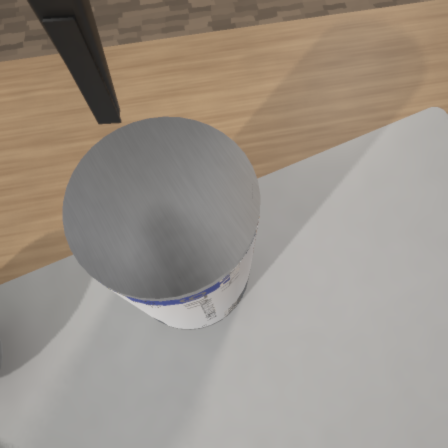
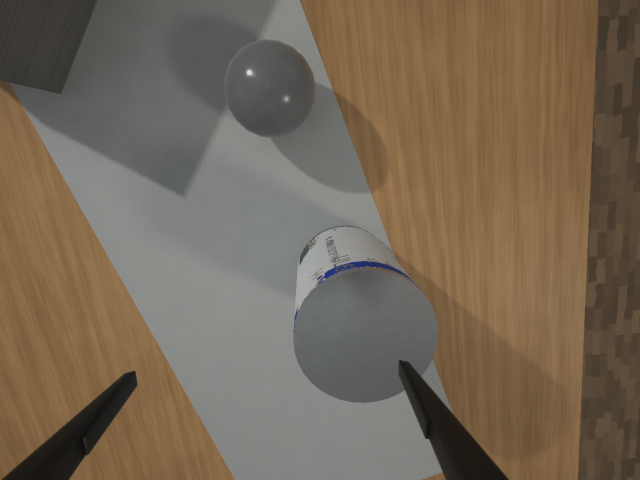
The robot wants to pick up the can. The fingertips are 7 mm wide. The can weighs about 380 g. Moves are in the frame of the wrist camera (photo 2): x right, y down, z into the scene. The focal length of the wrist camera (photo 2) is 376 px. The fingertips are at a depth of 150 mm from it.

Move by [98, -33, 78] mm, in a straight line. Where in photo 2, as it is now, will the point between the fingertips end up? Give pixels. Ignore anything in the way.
[447, 273]

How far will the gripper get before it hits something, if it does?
About 81 mm

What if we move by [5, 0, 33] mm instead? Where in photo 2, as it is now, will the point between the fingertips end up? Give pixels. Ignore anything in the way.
[288, 348]

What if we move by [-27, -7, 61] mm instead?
[235, 321]

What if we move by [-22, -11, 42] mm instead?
[236, 321]

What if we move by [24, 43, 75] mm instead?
[325, 400]
